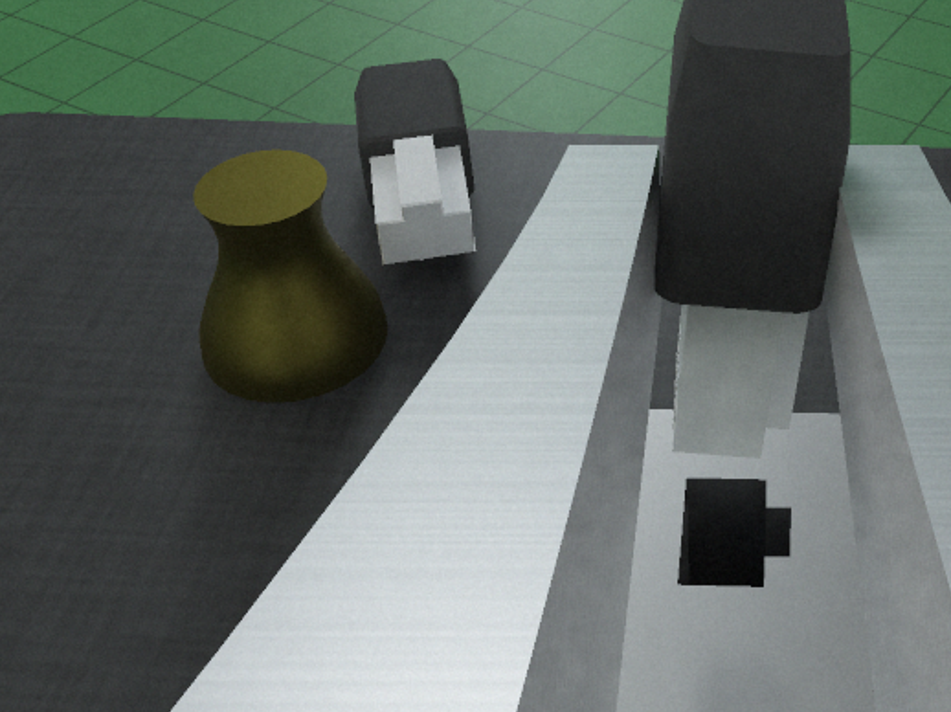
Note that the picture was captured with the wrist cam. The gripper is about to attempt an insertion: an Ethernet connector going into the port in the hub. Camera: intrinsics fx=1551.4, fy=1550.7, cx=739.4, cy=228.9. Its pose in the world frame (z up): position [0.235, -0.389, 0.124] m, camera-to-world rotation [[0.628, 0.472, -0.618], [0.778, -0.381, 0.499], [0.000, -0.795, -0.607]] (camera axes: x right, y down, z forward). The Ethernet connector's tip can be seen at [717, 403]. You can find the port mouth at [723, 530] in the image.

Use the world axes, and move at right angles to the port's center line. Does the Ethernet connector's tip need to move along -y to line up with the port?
no
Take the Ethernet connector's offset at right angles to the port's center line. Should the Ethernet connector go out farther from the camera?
Yes
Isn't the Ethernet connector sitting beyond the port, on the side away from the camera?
No
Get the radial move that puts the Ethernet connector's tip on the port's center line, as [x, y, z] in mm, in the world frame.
[-3.3, 3.1, 0.0]
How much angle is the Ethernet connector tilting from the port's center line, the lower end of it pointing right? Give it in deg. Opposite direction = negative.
-6
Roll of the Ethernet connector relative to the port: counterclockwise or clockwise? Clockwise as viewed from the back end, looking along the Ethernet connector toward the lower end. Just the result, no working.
counterclockwise
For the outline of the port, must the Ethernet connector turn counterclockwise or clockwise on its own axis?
clockwise
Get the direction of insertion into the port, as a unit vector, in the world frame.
[0.00, 0.00, -1.00]
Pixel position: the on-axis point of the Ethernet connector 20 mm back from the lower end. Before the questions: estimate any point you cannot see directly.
[744, 193]
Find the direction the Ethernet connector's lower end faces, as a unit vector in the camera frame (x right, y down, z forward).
[-0.10, 0.80, 0.59]
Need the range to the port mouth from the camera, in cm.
13.8 cm
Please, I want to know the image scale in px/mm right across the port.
11.5
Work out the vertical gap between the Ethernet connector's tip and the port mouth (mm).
19.5
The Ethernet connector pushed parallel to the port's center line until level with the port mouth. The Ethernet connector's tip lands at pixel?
[719, 570]
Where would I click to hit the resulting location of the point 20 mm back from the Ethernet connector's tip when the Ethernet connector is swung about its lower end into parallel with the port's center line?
[714, 194]
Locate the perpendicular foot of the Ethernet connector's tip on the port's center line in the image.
[722, 364]
